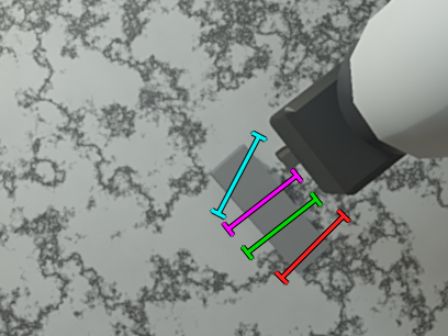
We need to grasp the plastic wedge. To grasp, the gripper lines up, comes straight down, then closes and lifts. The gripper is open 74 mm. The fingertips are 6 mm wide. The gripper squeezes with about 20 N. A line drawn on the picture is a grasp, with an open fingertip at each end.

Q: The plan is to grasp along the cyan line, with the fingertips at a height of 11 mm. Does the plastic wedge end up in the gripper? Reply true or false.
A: true
